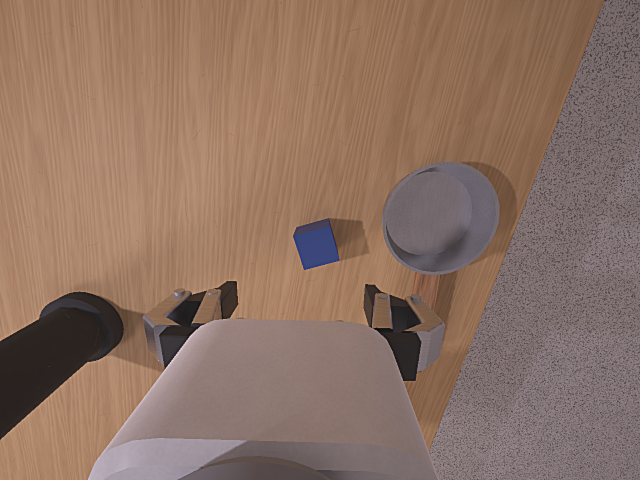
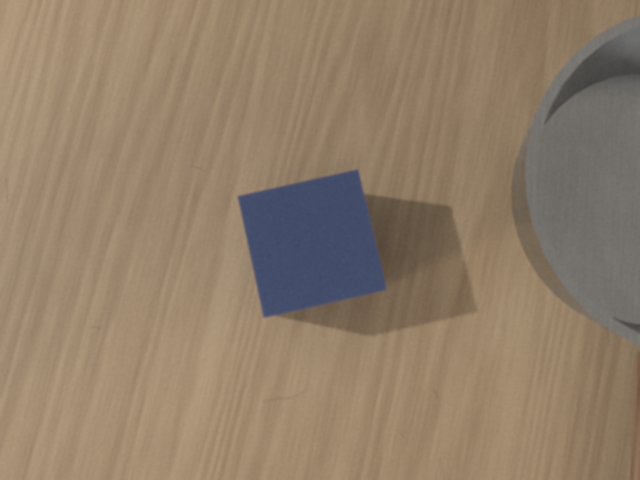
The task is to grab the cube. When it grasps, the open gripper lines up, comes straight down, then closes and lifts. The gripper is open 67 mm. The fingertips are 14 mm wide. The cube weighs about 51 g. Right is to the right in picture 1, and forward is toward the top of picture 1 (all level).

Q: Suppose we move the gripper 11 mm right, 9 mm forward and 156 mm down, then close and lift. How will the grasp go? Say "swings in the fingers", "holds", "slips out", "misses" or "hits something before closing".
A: slips out
